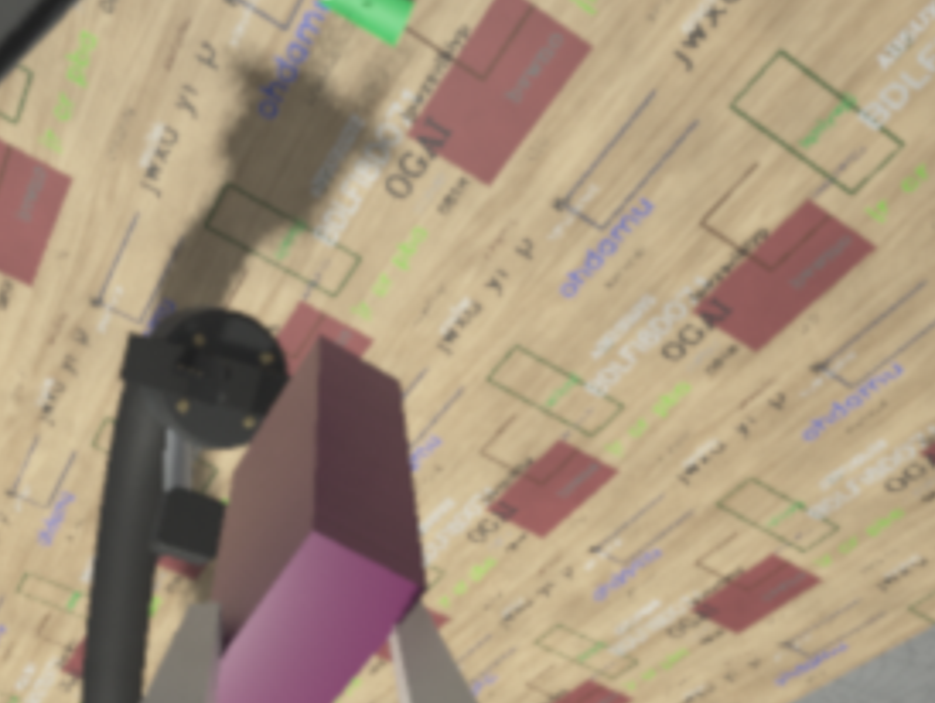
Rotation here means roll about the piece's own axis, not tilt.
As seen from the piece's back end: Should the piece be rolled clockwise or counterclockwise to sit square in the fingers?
Counterclockwise

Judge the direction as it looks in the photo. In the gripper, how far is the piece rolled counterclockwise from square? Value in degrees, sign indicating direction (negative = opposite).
-32
